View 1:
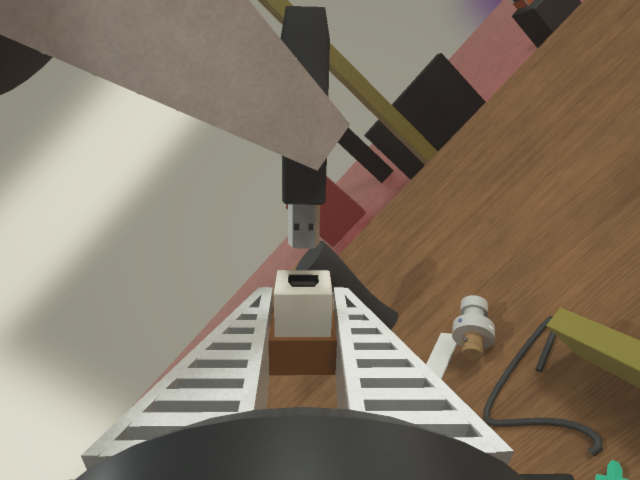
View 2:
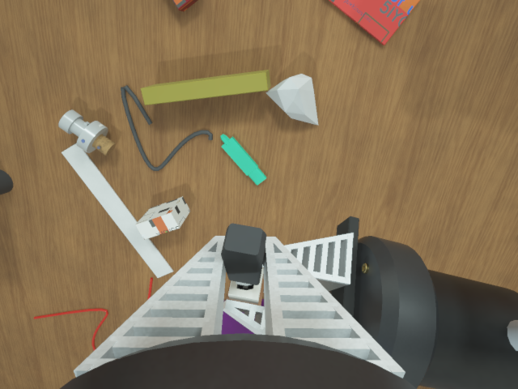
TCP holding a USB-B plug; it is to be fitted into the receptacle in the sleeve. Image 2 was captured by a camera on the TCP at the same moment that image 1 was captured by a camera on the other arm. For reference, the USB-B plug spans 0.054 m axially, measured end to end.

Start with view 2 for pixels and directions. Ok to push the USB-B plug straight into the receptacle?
Yes. It's lined up and straight, so push it straight in.
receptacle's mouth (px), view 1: (303,280)
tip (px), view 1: (303,243)
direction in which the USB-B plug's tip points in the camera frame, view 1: [-0.02, 0.94, 0.34]
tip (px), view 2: (246,276)
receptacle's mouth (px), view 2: (246,280)
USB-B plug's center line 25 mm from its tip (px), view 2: (245,262)
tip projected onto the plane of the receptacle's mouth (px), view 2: (246,280)
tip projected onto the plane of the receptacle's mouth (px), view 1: (303,280)
